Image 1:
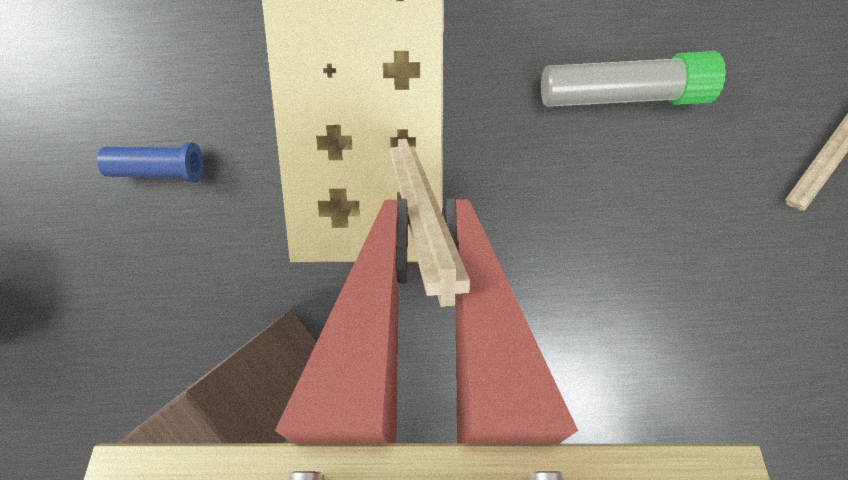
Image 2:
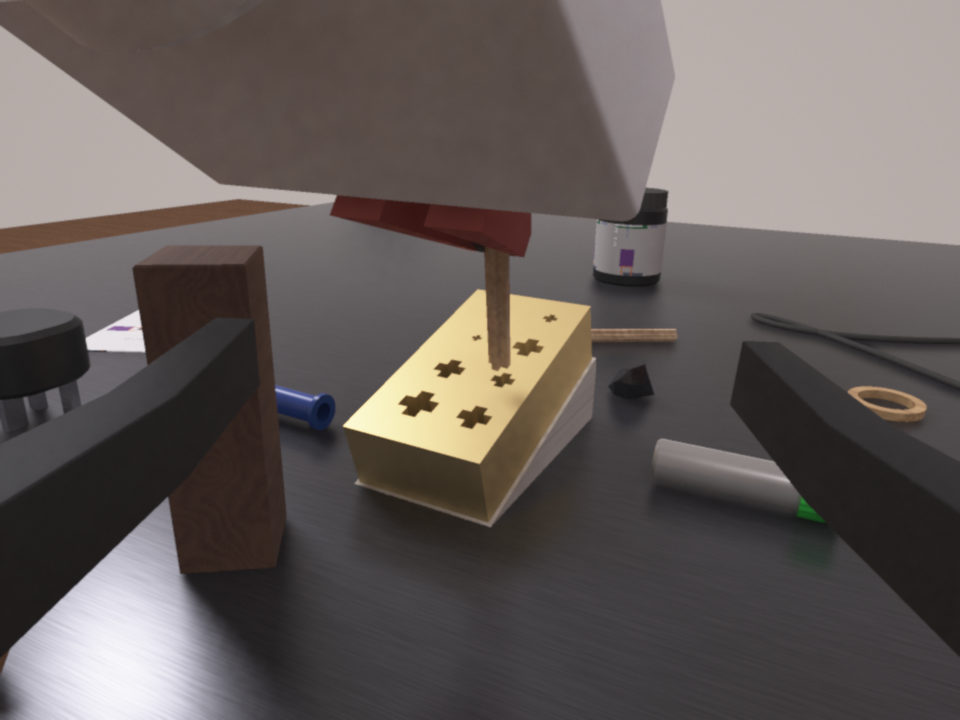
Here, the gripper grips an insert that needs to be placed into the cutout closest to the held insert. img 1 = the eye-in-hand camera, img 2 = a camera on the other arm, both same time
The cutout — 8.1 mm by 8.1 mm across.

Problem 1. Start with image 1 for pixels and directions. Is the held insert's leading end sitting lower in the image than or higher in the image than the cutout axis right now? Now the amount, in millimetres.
lower, 1.2 mm
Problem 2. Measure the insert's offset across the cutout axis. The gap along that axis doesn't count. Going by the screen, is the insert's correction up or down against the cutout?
The correction is up on the screen.
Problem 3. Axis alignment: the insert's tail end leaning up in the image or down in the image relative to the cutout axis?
down
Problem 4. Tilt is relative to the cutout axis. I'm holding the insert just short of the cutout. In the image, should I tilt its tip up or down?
Down
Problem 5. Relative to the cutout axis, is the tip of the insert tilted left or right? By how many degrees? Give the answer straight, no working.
left, 8 degrees
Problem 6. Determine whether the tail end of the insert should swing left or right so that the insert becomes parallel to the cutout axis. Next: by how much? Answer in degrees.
left, 8 degrees
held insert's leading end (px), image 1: (402, 150)
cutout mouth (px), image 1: (403, 142)
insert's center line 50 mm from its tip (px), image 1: (425, 219)
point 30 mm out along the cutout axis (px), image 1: (398, 162)
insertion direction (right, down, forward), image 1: [0.00, -0.34, 0.94]
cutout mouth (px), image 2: (502, 379)
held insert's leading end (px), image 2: (499, 363)
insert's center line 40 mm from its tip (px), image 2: (497, 268)
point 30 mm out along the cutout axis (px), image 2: (494, 305)
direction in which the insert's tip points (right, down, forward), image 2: [0.03, 0.72, 0.69]
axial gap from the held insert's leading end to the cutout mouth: 7.7 mm
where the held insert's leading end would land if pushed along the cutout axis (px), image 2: (501, 381)
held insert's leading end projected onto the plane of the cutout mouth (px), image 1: (403, 146)
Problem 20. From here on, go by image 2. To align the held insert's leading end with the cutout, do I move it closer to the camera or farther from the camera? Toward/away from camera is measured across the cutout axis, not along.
farther
